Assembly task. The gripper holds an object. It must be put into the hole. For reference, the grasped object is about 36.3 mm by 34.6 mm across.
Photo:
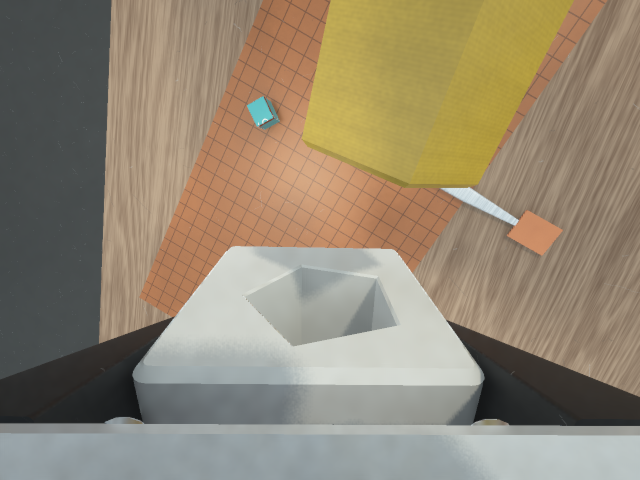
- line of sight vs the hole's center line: 60°

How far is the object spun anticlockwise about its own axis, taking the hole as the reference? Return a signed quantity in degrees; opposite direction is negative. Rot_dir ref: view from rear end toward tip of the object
18
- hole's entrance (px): (322, 295)

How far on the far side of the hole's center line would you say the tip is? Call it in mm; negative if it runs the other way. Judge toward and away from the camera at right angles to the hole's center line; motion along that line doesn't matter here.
1.9
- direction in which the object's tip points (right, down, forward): [-0.24, 0.85, 0.47]
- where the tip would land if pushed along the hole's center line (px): (372, 296)
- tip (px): (385, 161)
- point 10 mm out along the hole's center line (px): (324, 258)
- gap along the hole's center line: 32.7 mm
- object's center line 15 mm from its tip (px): (412, 84)

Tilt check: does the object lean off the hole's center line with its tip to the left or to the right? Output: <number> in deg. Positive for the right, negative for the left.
-14

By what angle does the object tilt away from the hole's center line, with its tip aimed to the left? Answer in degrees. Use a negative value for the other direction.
14

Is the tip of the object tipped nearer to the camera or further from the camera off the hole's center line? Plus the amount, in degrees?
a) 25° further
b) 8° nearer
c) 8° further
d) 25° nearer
c

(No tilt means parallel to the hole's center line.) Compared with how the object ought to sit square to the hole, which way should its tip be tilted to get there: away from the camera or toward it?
Toward it
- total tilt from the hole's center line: 16°
